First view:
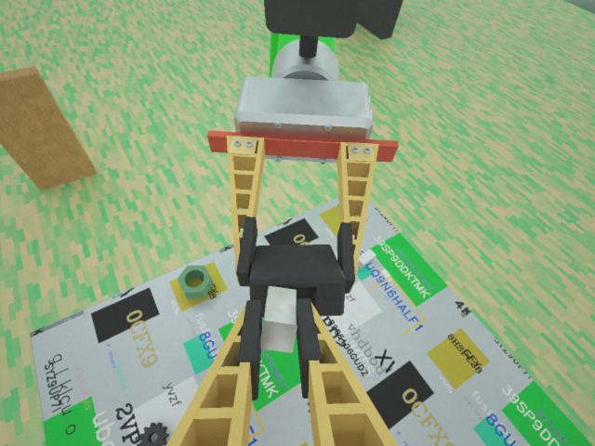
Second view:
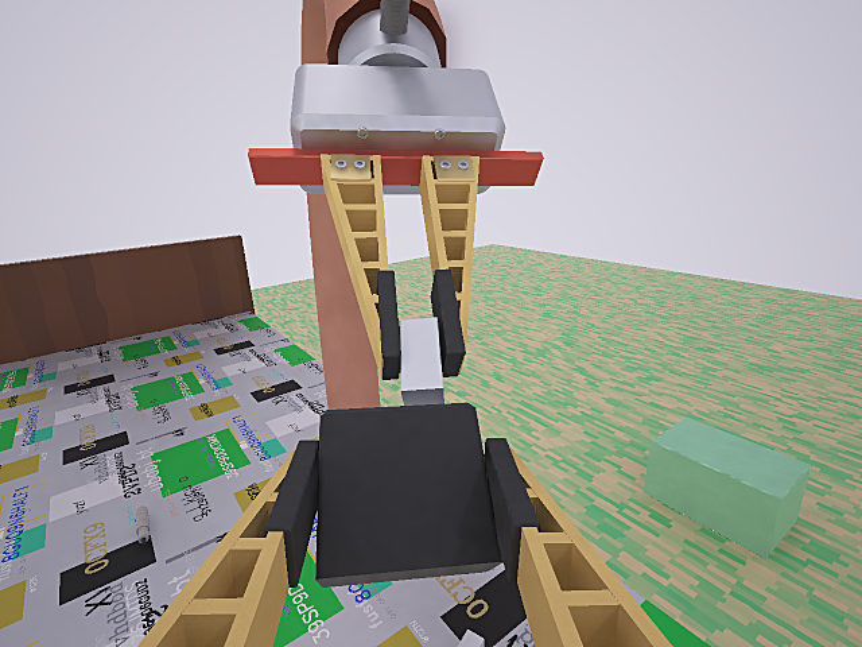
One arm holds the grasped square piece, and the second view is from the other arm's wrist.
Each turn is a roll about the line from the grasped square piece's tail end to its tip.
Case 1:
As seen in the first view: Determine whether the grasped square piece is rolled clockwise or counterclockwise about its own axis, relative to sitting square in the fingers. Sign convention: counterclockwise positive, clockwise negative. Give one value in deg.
-9.0
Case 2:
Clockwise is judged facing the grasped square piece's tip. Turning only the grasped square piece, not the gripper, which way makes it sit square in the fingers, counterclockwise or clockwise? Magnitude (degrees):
9.0° clockwise
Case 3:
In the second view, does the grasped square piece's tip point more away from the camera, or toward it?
toward
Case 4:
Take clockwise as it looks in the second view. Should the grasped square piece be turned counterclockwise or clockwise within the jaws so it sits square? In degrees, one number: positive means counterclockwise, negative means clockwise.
-9.0
